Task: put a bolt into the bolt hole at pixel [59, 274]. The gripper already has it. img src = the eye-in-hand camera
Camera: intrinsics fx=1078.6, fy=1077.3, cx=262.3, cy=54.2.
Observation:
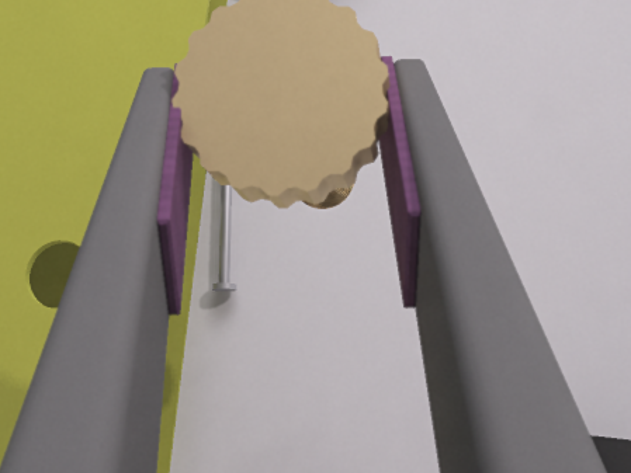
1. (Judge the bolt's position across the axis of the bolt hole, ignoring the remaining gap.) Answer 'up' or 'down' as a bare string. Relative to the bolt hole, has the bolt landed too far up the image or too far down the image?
up
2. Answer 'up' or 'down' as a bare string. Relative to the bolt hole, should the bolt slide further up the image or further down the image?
down
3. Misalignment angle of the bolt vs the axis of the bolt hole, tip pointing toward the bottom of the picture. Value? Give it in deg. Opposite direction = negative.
-1
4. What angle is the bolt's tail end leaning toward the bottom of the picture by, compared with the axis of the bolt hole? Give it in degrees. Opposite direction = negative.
1
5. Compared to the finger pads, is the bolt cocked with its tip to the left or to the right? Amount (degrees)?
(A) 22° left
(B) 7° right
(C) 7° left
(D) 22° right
B
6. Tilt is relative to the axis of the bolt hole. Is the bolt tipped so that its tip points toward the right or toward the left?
Its tip points toward the right.
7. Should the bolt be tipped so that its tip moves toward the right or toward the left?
Its tip should move toward the left.
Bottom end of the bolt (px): (323, 178)
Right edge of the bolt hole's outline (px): (92, 273)
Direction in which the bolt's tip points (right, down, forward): [0.15, 0.31, 0.94]
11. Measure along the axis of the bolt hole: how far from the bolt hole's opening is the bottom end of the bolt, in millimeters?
Unclear when looking along the axis: about 0 to 12 mm. A look from the side would settle it.
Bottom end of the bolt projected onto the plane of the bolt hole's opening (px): (321, 190)
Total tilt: 7°
